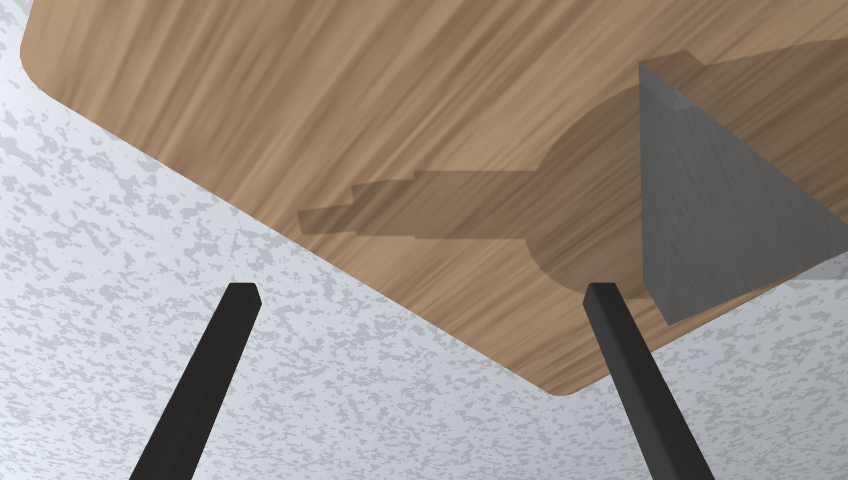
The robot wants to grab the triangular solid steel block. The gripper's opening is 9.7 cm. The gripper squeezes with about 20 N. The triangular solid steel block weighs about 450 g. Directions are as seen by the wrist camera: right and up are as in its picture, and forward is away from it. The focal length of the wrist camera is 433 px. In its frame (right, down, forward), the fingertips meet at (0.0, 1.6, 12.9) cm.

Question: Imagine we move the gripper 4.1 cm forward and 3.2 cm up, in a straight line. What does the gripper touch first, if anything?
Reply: The table

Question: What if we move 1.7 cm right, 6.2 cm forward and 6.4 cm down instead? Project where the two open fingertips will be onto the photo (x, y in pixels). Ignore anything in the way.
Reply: (350, 422) and (570, 422)

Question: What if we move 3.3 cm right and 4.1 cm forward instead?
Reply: (382, 281) and (629, 281)

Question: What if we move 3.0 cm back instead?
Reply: (208, 311) and (634, 310)
